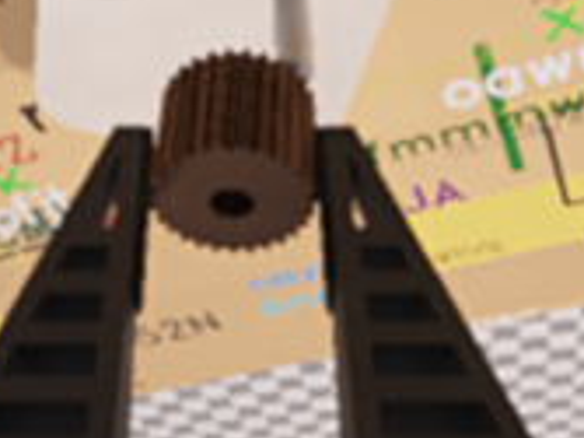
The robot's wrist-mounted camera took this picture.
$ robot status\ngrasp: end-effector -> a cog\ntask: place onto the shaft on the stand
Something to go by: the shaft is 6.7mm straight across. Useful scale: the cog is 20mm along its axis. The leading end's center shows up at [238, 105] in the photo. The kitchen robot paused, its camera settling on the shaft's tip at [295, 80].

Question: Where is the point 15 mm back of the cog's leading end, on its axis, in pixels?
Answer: [233, 176]

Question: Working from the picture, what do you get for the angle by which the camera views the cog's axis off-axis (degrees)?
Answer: 45

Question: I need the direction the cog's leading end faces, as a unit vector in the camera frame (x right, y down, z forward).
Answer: [0.05, -0.75, 0.66]

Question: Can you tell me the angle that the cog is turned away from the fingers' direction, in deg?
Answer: 3

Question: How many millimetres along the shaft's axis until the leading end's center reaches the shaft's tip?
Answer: 6.2 mm

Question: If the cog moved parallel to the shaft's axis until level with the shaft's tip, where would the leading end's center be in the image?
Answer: [238, 78]

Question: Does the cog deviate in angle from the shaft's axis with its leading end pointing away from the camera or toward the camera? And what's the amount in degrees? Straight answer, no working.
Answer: 1 degree away
